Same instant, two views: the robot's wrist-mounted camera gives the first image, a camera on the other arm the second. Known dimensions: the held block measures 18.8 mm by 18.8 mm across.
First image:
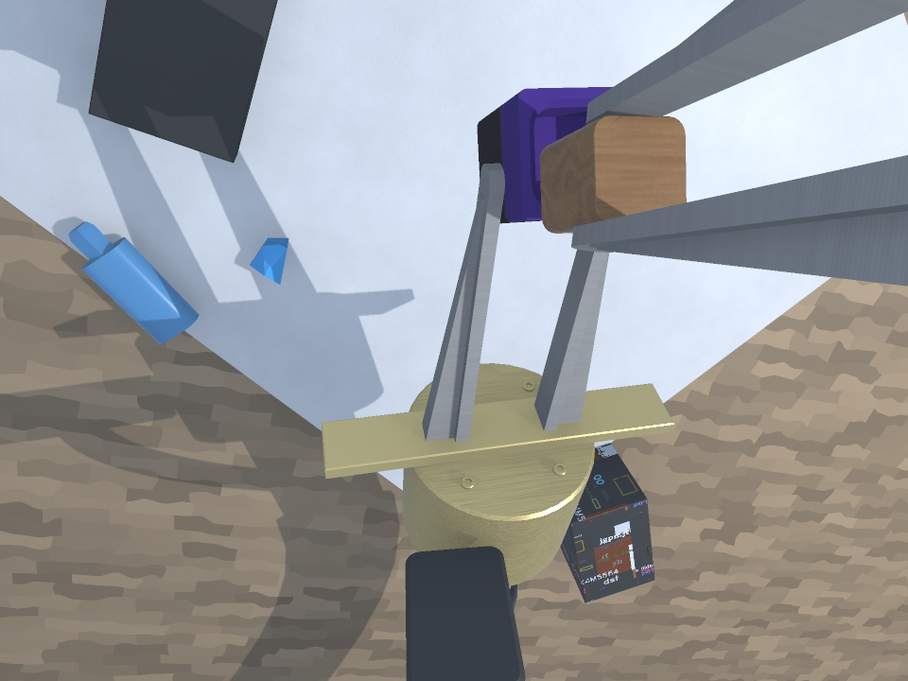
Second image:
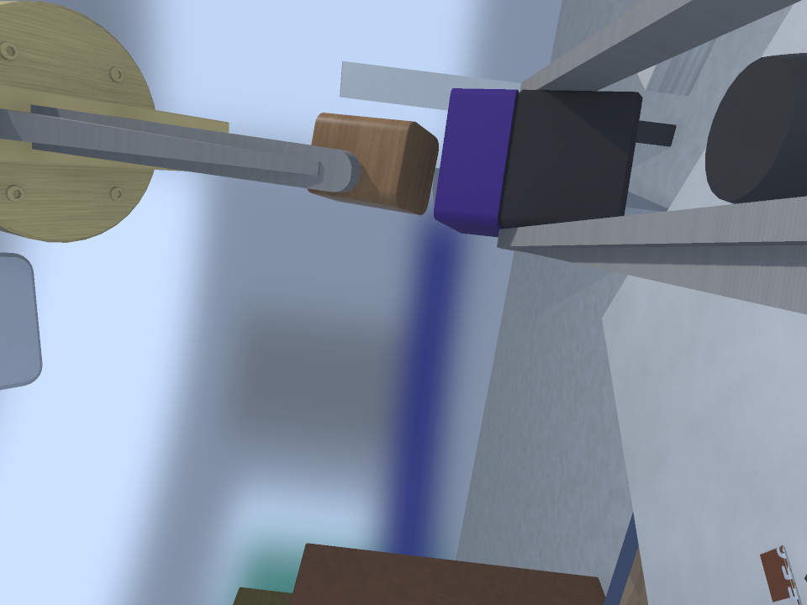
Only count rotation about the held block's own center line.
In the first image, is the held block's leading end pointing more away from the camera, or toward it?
away
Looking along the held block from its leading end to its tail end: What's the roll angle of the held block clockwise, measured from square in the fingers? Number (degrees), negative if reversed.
9
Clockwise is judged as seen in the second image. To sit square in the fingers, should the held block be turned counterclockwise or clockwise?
counterclockwise
